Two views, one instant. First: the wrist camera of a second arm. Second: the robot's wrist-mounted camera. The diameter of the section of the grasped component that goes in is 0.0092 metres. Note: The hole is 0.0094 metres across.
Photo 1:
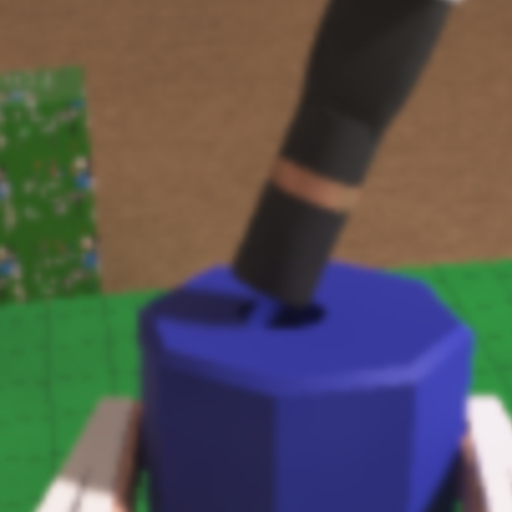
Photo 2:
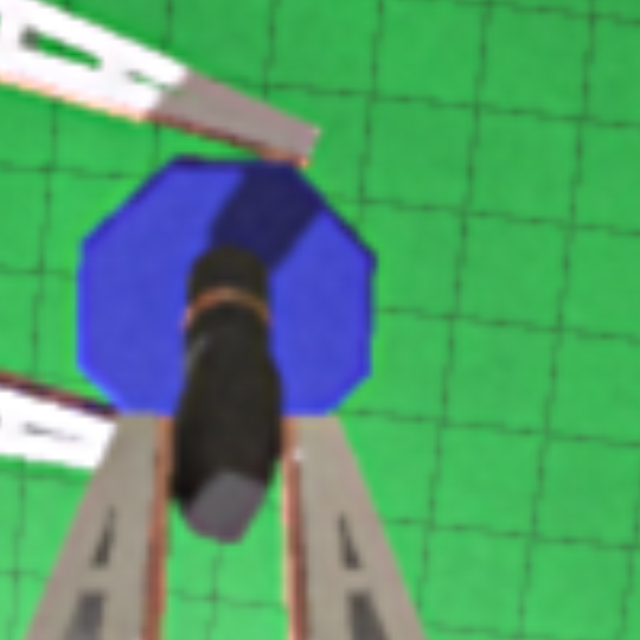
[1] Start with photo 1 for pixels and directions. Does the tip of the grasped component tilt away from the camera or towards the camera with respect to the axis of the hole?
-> towards

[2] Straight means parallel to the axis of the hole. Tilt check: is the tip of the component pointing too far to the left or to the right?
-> left

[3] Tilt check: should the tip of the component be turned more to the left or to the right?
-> right

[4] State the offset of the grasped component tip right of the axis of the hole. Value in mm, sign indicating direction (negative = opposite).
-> -1.3

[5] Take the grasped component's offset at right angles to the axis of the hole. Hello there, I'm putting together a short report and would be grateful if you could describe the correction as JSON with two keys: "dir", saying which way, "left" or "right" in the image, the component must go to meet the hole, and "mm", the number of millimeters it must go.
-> {"dir": "right", "mm": 1.3}
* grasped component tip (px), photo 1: (269, 286)
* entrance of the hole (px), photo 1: (282, 312)
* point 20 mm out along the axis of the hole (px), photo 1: (284, 127)
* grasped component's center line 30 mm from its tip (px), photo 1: (384, 19)
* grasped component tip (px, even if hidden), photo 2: (228, 280)
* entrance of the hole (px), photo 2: (229, 290)
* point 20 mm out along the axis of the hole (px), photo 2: (230, 309)
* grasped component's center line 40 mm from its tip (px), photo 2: (225, 490)
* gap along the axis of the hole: 3.1 mm
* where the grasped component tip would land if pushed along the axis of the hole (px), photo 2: (228, 277)
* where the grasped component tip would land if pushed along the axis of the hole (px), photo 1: (269, 313)
